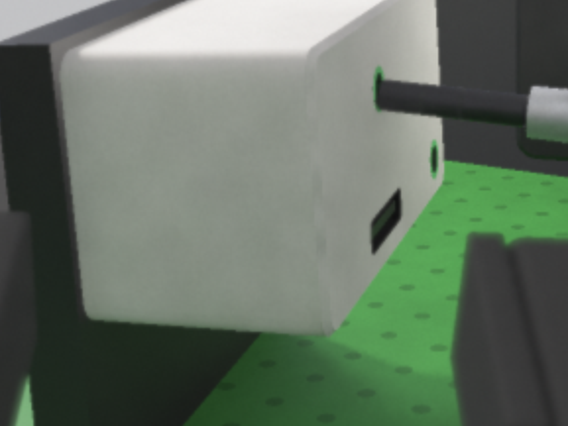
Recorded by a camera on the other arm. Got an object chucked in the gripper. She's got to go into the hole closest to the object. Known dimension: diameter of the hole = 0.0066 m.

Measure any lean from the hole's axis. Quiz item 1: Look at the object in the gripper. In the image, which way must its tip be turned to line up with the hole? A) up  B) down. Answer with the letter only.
B
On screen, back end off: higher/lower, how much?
Lower, 6°
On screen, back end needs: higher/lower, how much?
Higher, 6°
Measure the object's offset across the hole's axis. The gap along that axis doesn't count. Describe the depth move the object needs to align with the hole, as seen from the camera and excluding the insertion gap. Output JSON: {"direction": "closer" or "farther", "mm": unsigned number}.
{"direction": "farther", "mm": 2.3}
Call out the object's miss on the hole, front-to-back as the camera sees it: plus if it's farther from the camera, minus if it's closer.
-2.3 mm
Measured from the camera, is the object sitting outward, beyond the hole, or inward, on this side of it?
Inward
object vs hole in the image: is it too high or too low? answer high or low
low
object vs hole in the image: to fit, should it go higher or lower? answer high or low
high
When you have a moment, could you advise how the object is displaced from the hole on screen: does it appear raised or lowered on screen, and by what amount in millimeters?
Lowered, 1.1 mm
